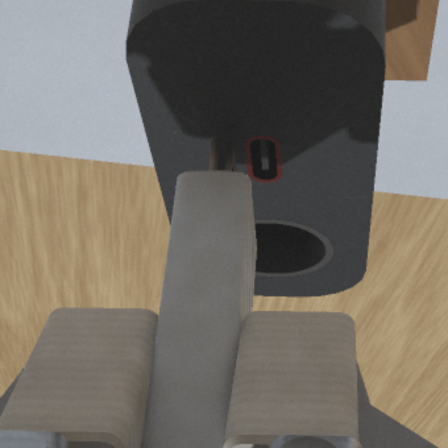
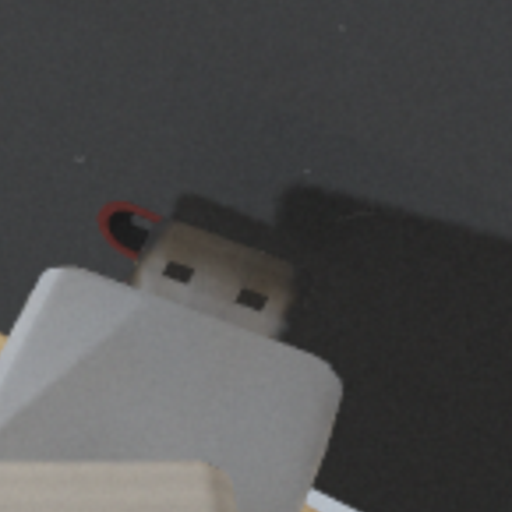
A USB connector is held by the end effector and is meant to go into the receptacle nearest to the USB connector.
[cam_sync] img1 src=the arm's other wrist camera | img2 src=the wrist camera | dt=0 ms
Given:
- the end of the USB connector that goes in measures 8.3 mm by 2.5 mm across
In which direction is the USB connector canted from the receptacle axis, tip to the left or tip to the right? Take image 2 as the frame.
Left

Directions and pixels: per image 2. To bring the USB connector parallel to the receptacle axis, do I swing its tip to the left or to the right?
Right

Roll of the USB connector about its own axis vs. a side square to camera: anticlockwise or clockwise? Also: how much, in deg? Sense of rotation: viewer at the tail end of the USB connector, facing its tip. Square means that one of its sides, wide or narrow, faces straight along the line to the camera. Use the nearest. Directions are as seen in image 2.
8° anticlockwise

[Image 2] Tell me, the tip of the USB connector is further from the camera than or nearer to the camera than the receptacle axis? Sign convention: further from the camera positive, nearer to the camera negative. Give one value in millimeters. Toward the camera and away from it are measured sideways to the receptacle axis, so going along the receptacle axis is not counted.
-5
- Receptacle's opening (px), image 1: (263, 159)
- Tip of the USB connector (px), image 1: (224, 159)
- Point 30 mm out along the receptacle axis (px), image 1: (245, 415)
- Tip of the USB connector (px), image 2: (233, 254)
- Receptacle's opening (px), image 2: (184, 255)
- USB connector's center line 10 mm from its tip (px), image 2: (164, 403)
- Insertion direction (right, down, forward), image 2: [0.55, -0.58, 0.60]
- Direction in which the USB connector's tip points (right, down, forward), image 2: [0.45, -0.63, 0.63]
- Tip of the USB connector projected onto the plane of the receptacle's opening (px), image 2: (251, 227)
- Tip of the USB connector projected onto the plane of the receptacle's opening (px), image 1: (225, 144)
